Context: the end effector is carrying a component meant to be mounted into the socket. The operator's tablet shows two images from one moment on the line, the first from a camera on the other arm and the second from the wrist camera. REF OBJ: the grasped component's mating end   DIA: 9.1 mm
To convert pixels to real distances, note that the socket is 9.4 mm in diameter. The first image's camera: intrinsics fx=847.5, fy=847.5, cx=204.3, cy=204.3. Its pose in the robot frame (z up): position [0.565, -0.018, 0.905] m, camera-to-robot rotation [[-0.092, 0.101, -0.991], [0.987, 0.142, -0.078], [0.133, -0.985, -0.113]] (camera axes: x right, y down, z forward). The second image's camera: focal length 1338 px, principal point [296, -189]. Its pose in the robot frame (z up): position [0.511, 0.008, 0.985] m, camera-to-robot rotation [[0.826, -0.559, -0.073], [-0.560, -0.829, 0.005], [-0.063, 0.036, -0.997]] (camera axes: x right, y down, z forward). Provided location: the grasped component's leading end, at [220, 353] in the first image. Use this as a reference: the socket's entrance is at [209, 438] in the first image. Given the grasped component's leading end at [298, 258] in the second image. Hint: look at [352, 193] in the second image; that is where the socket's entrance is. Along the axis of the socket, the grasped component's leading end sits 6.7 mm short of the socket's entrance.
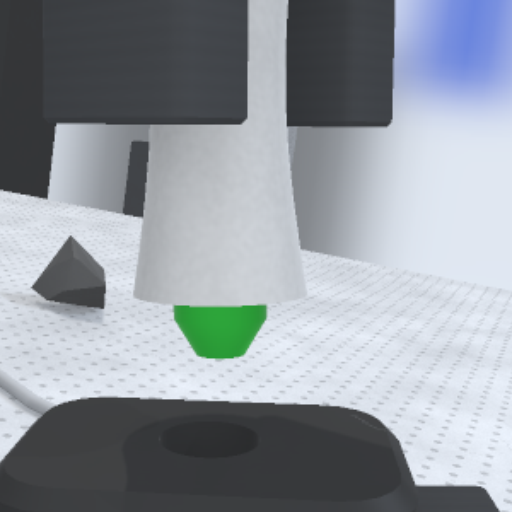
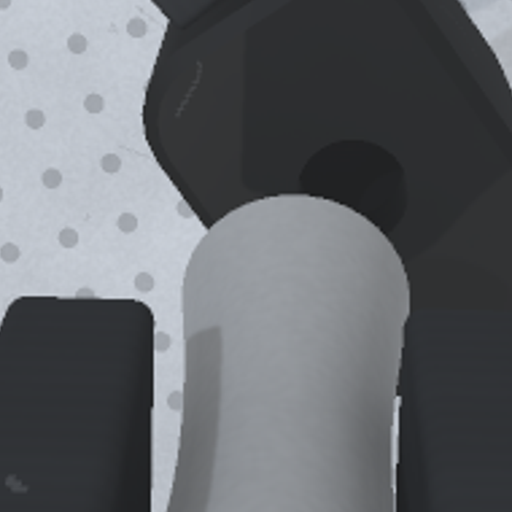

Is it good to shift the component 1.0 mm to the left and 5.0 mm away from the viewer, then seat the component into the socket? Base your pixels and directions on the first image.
No. That move goes the wrong way. Swing the component's tail end 3° toward the viewer, pivoting on its leading end. Move the component 1.0 mm to the left and 5.0 mm toward the viewer. Then slide it straight in.

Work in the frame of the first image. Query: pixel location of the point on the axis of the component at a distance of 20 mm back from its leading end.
[218, 149]

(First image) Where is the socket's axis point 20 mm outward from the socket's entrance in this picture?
[211, 224]

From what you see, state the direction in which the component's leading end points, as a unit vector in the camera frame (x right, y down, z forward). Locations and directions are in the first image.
[0.01, 1.00, 0.03]

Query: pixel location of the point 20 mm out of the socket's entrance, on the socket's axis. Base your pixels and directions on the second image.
[363, 318]

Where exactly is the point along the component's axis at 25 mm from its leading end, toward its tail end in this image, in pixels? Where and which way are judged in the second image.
[283, 475]

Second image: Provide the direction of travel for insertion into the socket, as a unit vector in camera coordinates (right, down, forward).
[0.00, -0.15, 0.99]

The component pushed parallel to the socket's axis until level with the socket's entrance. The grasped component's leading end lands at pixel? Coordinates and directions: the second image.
[298, 220]

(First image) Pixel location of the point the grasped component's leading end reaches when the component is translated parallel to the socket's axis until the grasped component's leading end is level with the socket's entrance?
[219, 420]

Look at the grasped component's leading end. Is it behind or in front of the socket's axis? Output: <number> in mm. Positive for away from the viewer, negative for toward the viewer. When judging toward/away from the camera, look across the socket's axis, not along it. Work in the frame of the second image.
2.2
